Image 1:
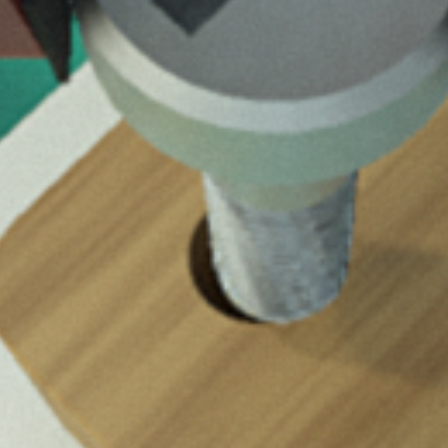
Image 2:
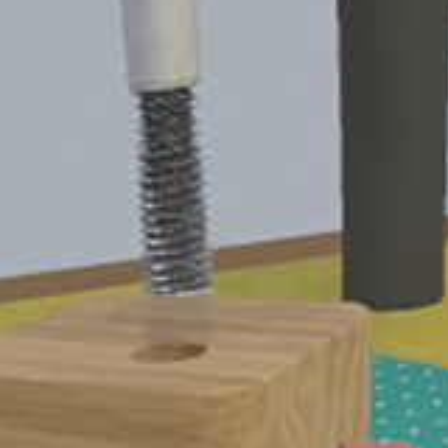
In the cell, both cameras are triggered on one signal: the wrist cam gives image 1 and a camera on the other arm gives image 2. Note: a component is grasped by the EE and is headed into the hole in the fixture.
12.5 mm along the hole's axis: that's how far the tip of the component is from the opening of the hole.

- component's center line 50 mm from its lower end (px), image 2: (162, 52)
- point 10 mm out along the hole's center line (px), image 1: (254, 233)
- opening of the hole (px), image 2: (169, 352)
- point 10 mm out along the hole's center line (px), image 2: (165, 308)
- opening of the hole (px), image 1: (256, 256)
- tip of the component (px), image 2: (179, 292)
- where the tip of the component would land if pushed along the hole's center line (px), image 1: (282, 287)
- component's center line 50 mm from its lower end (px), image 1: (279, 108)
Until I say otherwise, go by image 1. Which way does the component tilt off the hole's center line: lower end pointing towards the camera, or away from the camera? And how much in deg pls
0°
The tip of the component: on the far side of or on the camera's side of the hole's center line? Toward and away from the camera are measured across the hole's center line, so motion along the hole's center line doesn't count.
camera's side
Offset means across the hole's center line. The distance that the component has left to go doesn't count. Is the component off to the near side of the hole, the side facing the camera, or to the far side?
near
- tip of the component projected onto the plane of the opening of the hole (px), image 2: (182, 346)
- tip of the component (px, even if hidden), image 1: (282, 259)
